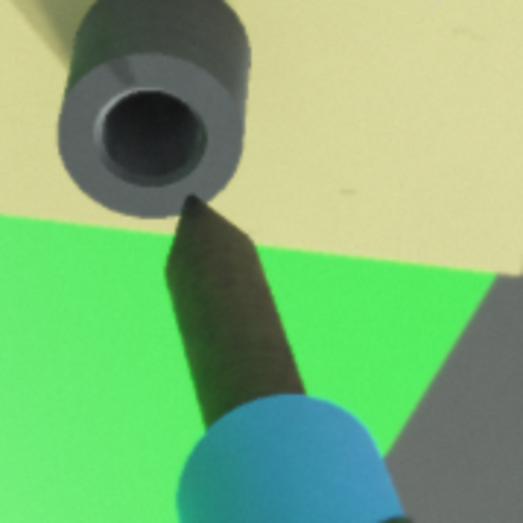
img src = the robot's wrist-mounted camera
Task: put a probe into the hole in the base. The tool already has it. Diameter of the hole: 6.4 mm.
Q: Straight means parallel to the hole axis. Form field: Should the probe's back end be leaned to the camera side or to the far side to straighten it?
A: The back end should be leaned 7° to the far side.
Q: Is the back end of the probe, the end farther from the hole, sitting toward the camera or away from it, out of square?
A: Toward the camera
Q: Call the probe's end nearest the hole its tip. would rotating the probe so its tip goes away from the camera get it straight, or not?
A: no
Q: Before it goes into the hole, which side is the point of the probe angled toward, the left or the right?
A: It's angled toward the left.
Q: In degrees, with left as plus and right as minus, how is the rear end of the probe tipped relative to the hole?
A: -11°
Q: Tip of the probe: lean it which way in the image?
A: Right
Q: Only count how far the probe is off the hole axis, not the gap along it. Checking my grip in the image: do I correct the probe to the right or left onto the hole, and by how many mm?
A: Left, 3 mm
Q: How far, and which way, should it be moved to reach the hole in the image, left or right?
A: 3 mm left
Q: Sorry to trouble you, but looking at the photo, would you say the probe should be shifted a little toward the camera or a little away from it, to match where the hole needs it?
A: toward
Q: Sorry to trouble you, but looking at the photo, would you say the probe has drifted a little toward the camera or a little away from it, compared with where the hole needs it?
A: away
